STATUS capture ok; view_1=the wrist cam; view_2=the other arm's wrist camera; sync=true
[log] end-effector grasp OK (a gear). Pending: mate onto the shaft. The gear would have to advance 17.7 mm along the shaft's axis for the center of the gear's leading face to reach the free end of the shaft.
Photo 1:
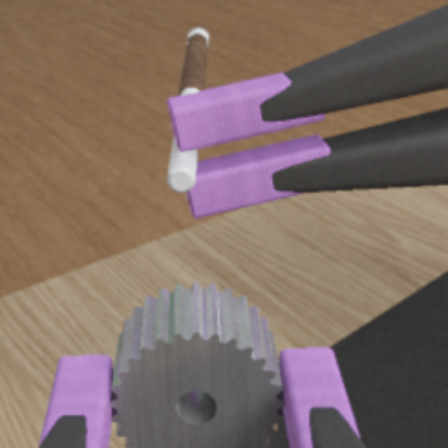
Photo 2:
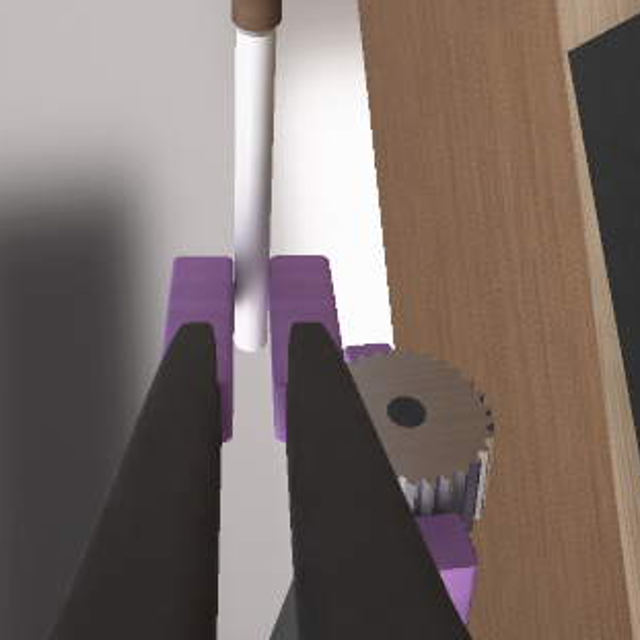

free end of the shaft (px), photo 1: [181, 181]
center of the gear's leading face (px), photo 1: [196, 352]
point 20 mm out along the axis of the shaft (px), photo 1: [176, 223]
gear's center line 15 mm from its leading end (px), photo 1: [196, 402]
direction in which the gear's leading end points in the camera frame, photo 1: [0.01, -0.36, 0.93]
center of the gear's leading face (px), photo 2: [406, 411]
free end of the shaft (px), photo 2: [250, 342]
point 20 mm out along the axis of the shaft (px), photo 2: [248, 426]
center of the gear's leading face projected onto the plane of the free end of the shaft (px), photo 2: [416, 336]
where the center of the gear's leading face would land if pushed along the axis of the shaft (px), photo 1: [198, 304]

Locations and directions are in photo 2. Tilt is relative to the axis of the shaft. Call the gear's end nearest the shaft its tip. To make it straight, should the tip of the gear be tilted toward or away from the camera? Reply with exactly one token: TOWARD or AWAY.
TOWARD

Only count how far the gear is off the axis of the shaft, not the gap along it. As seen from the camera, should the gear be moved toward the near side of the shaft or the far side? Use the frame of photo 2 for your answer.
near

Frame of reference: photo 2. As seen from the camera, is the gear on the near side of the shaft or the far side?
far

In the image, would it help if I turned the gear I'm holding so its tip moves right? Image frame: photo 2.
Yes

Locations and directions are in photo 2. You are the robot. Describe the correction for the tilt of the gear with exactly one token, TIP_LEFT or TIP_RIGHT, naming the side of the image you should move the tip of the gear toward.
TIP_RIGHT

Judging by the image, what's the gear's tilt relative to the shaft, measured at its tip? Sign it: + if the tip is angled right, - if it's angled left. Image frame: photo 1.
-2.2°

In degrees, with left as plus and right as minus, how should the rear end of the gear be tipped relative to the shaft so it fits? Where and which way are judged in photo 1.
+2.2°

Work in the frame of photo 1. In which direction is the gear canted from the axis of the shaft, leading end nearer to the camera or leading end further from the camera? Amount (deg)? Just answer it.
nearer, 0.9°
